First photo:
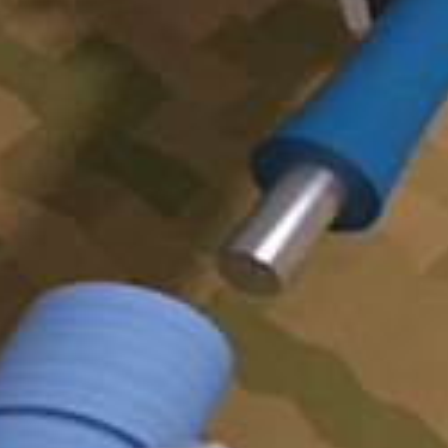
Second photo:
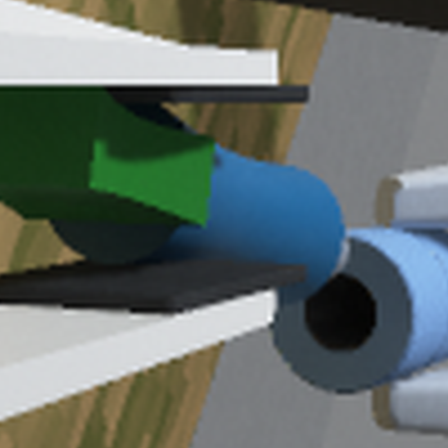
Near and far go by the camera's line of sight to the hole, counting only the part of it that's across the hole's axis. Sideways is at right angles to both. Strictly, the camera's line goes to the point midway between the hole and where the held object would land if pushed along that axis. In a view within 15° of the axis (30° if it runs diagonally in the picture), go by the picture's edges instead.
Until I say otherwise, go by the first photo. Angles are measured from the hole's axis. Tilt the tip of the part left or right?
Right
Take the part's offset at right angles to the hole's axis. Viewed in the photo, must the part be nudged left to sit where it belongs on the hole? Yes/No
Yes
